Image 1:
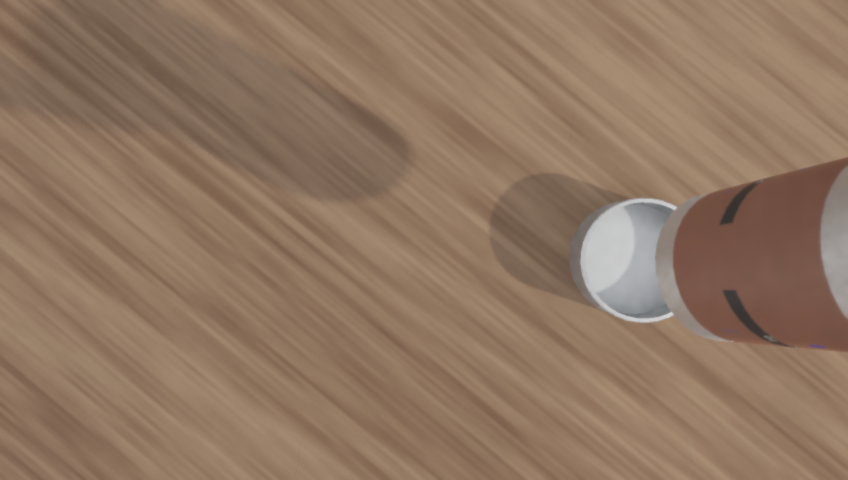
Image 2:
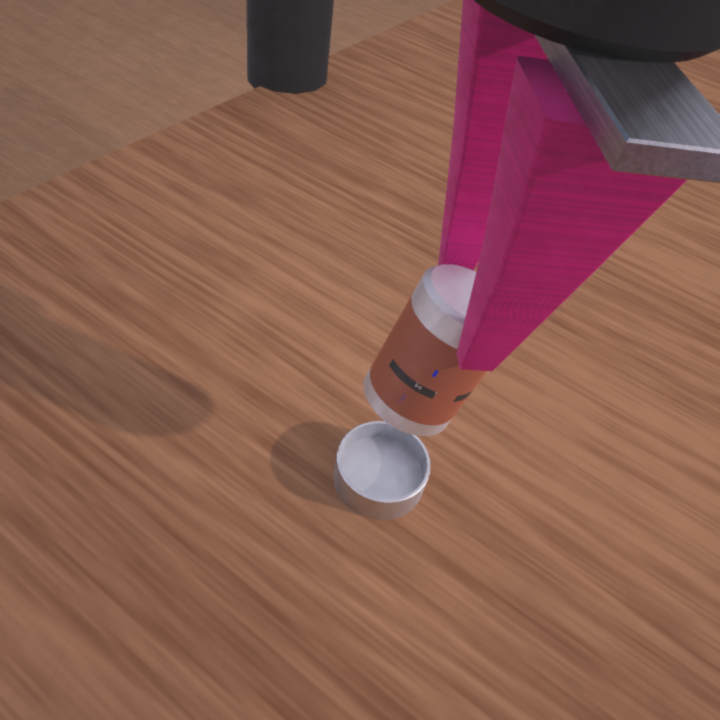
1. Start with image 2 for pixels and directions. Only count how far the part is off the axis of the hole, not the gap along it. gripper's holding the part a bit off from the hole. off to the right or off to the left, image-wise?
to the right
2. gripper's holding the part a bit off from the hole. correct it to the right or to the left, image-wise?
to the left
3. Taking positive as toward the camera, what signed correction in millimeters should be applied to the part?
+0.7 mm
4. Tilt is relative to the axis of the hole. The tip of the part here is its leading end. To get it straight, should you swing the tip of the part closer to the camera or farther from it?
farther
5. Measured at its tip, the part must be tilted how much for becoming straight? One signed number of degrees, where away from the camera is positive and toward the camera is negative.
+12°
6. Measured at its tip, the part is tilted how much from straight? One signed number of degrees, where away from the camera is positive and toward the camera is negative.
-12°
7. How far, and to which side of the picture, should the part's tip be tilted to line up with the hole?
13° to the right
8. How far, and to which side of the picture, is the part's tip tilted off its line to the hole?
13° to the left
